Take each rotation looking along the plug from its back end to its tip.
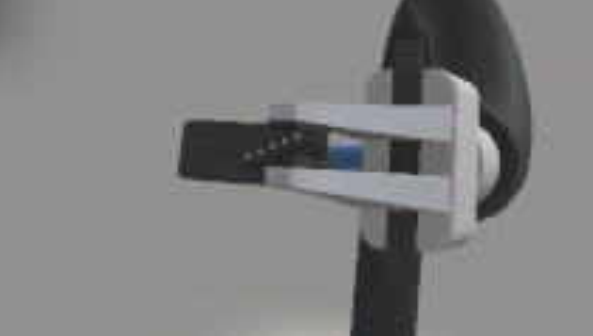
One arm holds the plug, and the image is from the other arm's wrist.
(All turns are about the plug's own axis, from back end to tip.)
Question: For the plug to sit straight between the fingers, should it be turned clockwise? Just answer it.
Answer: no
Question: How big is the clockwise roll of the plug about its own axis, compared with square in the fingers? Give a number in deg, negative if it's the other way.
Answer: +25.1
